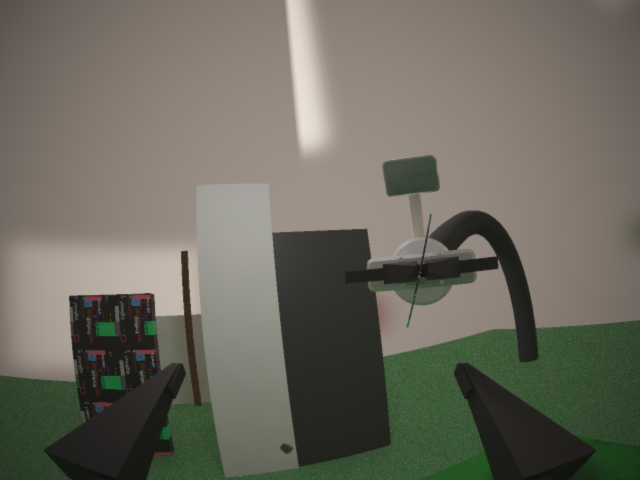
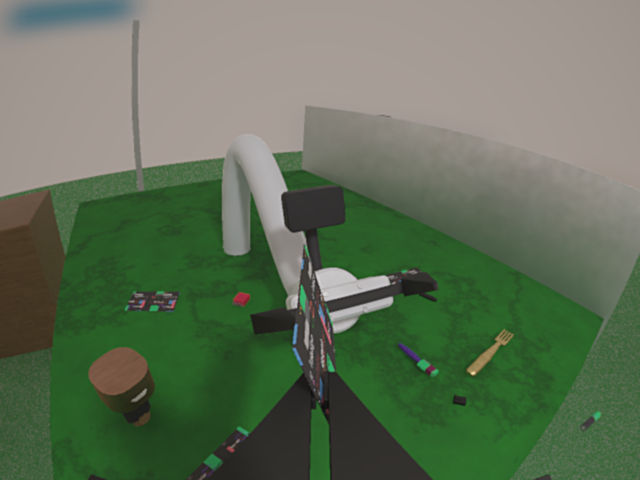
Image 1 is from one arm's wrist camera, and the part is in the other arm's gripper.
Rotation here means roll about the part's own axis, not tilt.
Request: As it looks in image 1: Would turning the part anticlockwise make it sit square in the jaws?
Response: Yes
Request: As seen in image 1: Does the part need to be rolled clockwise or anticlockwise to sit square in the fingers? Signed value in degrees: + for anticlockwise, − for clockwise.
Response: 17
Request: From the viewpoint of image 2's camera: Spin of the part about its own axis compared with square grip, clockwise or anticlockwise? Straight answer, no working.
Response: Anticlockwise
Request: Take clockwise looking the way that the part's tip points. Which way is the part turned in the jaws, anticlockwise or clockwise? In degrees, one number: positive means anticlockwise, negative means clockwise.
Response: 17
